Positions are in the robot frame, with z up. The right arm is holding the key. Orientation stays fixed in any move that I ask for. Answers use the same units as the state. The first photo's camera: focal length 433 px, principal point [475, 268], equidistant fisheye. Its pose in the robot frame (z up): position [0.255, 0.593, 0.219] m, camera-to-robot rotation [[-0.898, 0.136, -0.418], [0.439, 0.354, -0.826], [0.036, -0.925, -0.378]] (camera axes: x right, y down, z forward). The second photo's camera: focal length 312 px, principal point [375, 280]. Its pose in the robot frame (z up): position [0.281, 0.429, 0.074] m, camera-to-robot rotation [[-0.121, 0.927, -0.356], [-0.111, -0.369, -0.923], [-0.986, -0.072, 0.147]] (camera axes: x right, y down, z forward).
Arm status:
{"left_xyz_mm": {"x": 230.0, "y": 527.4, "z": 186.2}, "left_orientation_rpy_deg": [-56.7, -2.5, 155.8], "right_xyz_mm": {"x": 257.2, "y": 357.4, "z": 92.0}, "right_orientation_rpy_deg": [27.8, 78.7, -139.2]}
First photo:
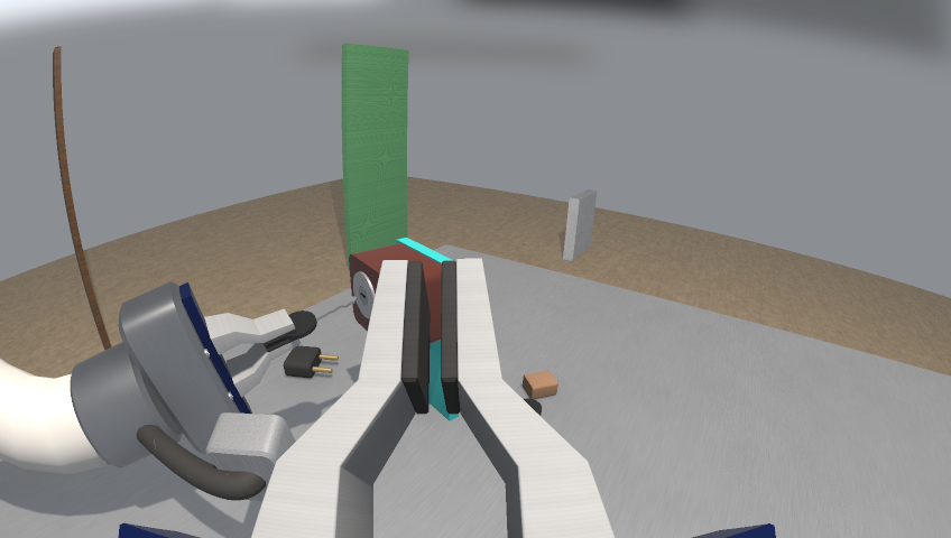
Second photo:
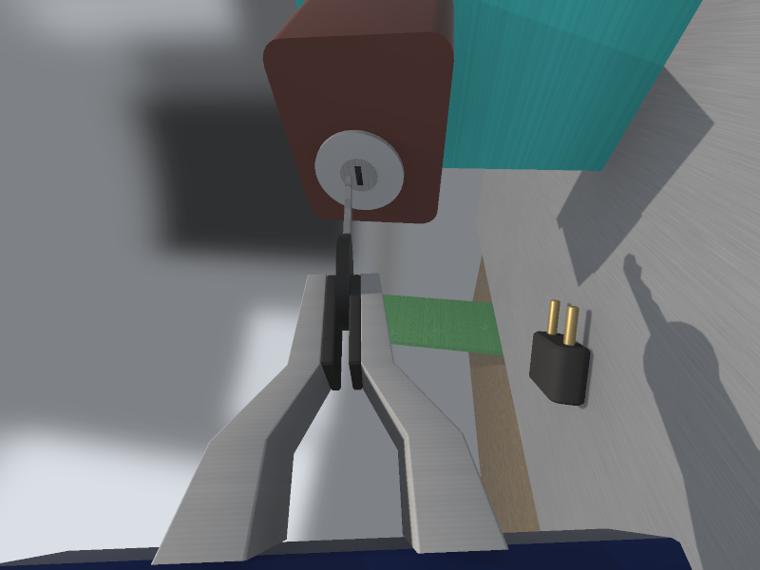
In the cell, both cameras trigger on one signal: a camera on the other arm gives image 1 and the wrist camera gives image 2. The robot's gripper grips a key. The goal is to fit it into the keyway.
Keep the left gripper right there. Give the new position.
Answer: {"x": 230.0, "y": 527.4, "z": 186.2}
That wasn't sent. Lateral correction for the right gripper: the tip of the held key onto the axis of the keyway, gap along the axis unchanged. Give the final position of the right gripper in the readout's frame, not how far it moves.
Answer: {"x": 258.2, "y": 353.3, "z": 90.4}
